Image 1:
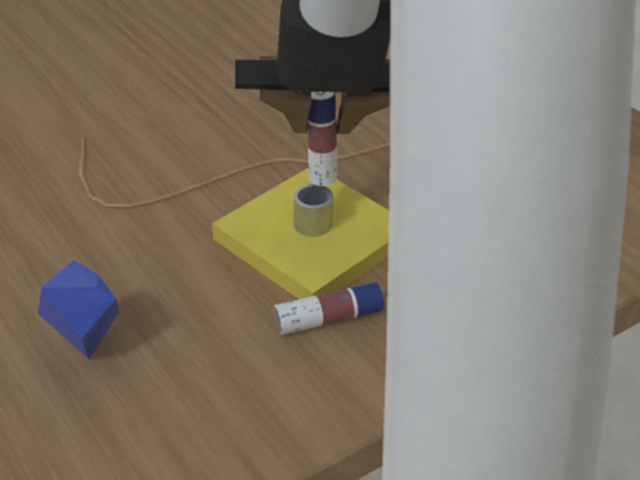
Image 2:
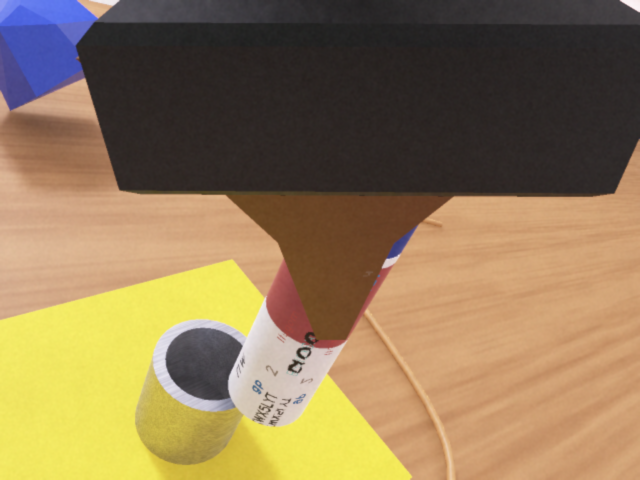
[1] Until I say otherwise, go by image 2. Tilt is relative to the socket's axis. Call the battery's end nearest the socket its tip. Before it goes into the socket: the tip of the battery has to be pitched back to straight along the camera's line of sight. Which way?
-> Away from the lens

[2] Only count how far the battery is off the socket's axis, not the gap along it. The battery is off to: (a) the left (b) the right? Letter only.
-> b

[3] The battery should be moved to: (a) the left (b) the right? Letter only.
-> a

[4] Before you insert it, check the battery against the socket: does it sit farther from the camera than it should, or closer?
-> Closer

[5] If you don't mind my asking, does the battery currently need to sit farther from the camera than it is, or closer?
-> farther
